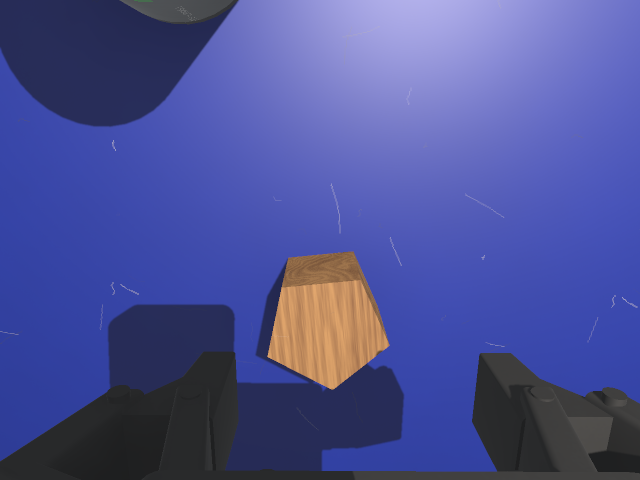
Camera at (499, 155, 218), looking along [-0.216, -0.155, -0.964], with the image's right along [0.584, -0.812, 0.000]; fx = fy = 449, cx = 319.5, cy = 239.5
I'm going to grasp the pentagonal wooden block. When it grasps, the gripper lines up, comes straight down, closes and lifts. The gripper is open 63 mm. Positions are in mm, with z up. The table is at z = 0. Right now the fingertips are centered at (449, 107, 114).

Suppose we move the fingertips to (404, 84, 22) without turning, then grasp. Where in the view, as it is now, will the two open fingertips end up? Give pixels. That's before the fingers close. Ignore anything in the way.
(259, 368) and (388, 368)

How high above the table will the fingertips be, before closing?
22 mm

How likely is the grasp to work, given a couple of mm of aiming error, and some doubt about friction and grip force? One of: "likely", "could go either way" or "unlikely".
unlikely
